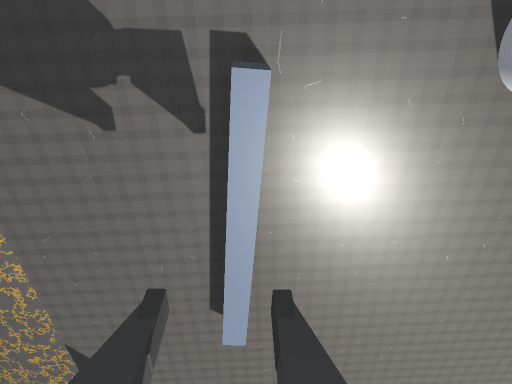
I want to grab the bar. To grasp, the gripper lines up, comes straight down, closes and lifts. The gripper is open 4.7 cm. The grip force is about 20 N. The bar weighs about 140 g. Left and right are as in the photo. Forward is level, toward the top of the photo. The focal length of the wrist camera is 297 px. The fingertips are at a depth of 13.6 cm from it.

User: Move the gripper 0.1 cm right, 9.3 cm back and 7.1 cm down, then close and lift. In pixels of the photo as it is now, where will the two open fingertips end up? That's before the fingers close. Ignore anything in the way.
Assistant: (206, 309) and (263, 309)

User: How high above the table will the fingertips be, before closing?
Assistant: 3.6 cm

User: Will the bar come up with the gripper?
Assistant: No.

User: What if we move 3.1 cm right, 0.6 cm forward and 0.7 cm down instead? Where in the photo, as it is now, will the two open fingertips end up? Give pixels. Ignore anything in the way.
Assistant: (237, 278) and (336, 279)

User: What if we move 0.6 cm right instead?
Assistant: (181, 300) and (284, 301)

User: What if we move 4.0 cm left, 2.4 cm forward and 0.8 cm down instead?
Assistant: (72, 250) and (182, 251)
